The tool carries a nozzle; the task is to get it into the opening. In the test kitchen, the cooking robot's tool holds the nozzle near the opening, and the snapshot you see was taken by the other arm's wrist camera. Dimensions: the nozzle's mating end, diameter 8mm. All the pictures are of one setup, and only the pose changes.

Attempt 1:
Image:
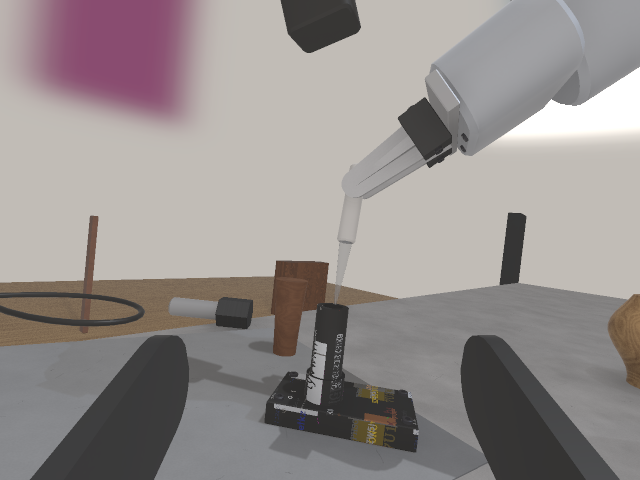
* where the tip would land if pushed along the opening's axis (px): (334, 304)
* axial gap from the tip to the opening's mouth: 0.3 mm

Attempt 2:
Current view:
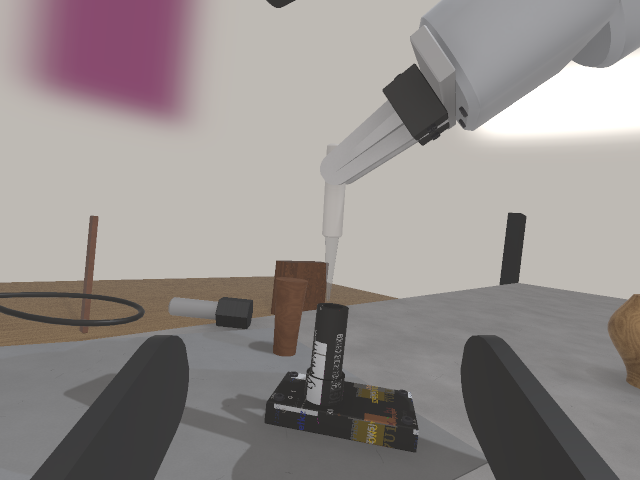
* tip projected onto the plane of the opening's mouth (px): (327, 305)
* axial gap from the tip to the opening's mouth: 2.7 mm

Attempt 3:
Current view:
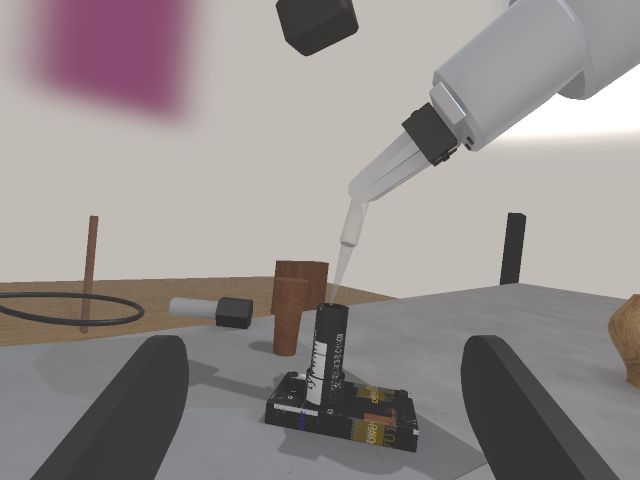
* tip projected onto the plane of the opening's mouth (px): (330, 306)
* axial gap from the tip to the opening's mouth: 0.4 mm

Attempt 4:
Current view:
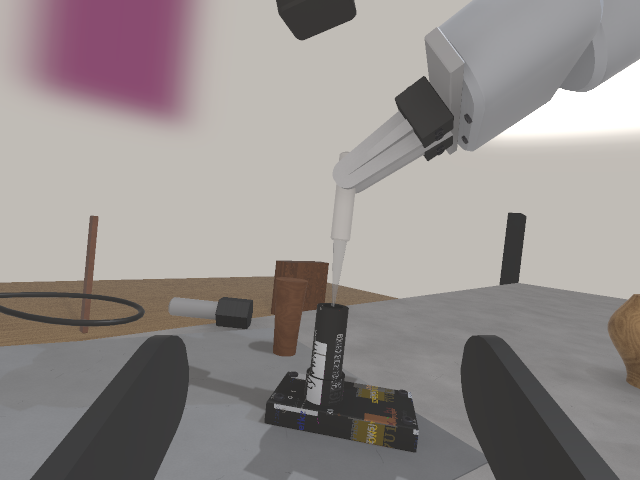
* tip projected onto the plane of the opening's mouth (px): (333, 306)
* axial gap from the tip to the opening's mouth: 0.2 mm

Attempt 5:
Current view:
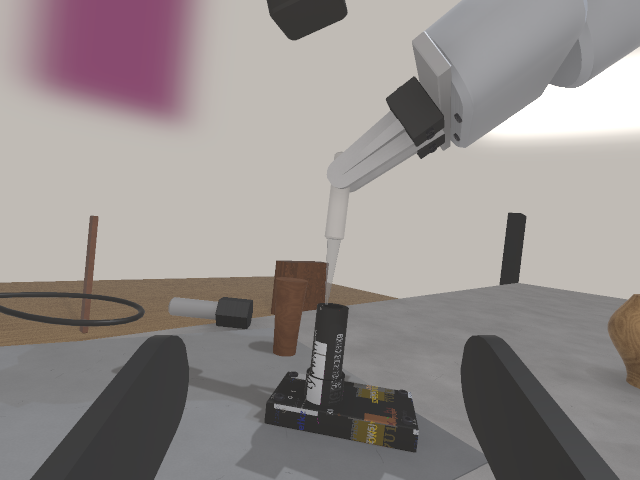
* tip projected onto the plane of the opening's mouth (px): (326, 305)
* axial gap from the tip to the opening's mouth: 0.6 mm

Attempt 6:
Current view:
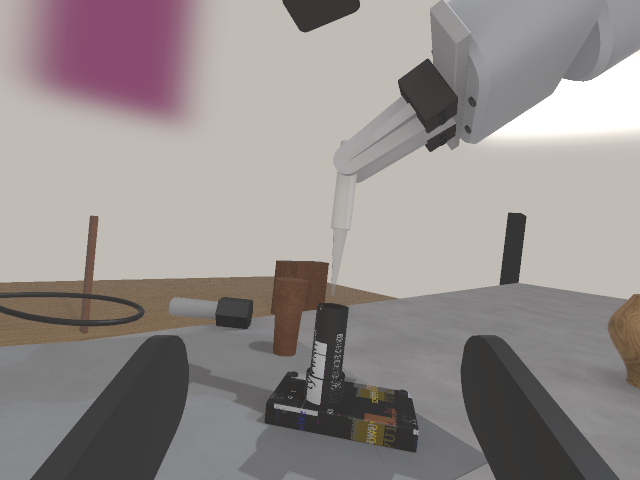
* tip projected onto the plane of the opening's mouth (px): (331, 306)
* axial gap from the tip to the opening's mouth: 6.3 mm

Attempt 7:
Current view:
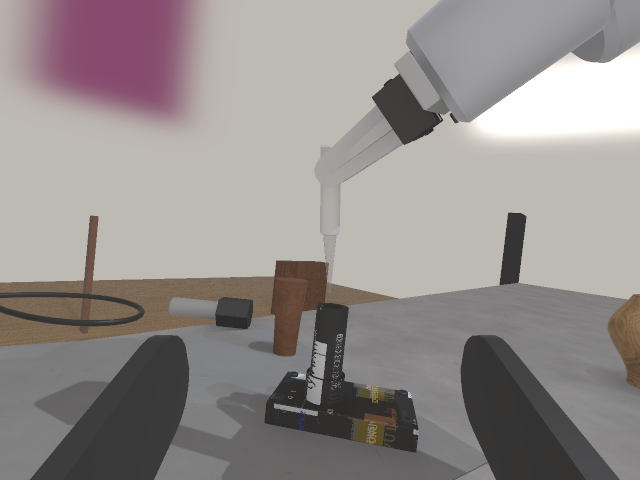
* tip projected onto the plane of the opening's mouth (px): (328, 301)
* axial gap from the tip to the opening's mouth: 5.6 mm

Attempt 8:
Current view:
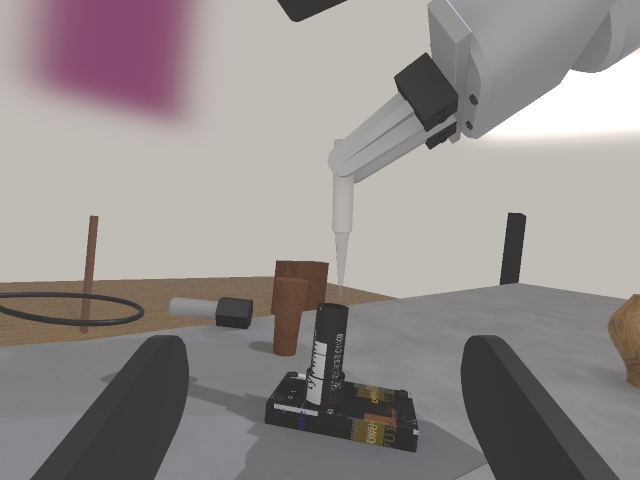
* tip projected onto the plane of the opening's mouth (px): (339, 306)
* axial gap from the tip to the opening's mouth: 5.9 mm
